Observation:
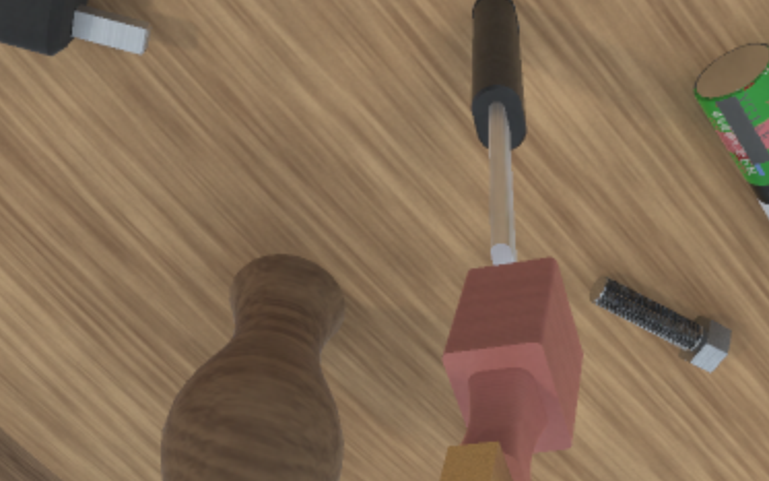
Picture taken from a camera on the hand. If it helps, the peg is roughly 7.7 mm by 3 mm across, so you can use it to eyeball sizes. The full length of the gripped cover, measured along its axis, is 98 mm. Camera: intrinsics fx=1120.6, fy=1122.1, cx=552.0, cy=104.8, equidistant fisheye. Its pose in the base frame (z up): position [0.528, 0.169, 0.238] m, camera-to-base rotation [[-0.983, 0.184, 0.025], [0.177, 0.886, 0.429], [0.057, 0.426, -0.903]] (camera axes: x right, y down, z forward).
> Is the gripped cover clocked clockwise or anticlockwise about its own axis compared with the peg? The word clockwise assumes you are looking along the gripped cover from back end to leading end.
anticlockwise

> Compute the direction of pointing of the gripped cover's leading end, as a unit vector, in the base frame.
[-0.15, 0.04, -0.99]

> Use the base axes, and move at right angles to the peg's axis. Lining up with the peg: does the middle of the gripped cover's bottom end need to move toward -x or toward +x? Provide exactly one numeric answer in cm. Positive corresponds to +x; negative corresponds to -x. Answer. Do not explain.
+0.28

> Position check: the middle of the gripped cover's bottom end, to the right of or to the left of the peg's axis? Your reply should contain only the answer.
right

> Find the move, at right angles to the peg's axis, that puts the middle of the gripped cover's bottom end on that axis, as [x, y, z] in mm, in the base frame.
[2.8, -0.2, 0.0]

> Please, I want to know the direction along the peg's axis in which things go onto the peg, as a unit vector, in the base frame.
[0.00, 0.00, -1.00]

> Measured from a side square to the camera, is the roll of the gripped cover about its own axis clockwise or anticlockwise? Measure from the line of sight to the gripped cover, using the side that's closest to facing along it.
anticlockwise
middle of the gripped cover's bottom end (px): [526, 313]
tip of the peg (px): [504, 265]
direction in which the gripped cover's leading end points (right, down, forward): [0.10, -0.41, 0.91]
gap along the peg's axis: 1.29 cm
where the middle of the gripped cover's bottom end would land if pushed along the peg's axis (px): [523, 262]
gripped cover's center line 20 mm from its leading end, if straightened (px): [532, 408]
